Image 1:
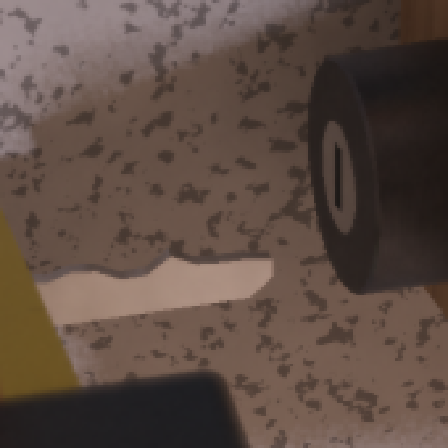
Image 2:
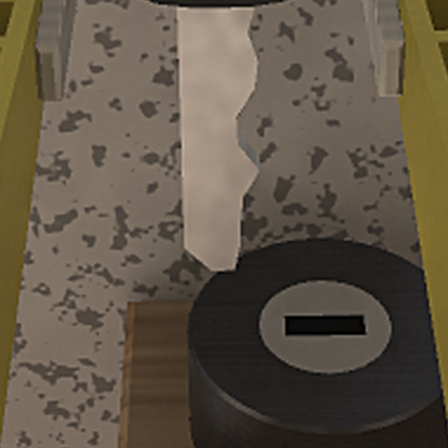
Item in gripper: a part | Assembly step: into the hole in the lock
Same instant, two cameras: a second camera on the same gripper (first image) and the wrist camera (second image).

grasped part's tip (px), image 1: (270,263)
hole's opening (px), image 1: (338,177)
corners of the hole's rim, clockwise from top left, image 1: (334,141), (342,150), (342,213), (334,203)
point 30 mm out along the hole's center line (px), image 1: (91,215)
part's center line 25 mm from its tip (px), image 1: (74,292)
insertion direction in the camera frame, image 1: [0.99, -0.14, -0.09]
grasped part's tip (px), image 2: (222,262)
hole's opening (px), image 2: (325,325)
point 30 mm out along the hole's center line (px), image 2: (332,86)
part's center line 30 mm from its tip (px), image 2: (219,10)
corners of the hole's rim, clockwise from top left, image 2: (284,316), (363,315), (366,335), (285,336)
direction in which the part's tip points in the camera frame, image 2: [0.01, 0.87, 0.49]
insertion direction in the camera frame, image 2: [0.01, 0.87, 0.49]
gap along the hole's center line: 8.4 mm
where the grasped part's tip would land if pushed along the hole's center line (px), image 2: (223,325)
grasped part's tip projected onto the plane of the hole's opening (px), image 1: (337,253)

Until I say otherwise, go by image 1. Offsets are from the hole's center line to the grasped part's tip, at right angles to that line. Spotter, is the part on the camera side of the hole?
No

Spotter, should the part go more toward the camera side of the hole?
Yes

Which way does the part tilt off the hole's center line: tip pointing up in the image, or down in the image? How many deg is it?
0°
